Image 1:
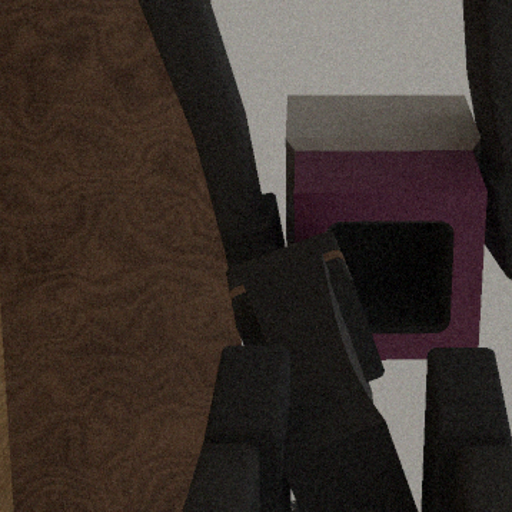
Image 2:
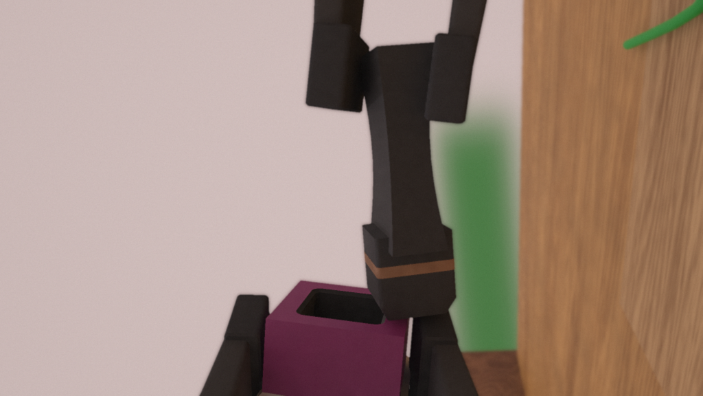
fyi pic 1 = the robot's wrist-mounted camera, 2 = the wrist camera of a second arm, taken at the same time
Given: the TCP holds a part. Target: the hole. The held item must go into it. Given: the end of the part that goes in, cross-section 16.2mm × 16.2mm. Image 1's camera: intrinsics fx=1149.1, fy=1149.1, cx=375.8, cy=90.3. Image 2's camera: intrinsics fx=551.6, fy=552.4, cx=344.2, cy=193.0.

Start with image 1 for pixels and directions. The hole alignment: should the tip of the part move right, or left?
right
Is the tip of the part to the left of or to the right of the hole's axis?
left
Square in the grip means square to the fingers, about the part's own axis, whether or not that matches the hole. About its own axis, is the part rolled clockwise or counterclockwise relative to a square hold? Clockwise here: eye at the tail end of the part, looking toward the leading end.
counterclockwise
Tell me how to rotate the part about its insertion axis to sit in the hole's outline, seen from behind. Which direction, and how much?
Clockwise, 18 degrees
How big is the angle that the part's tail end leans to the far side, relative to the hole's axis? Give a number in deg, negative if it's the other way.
-1
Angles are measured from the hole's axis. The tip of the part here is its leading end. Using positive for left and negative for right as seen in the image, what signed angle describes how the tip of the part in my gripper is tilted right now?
9°
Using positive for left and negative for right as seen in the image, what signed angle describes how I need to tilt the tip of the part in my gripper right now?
-9°
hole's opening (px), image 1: [389, 278]
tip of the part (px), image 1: [292, 285]
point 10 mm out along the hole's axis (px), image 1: [393, 313]
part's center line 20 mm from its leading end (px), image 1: [314, 357]
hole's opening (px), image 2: [345, 304]
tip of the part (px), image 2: [410, 306]
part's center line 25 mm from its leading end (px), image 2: [402, 193]
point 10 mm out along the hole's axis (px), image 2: [348, 261]
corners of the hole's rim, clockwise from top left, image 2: [316, 288], [388, 297], [380, 323], [298, 313]
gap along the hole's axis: 1 mm
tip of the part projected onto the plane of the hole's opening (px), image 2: [410, 312]
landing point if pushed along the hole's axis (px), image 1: [292, 281]
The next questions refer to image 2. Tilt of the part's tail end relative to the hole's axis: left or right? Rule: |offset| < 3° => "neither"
left
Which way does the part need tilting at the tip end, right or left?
Left
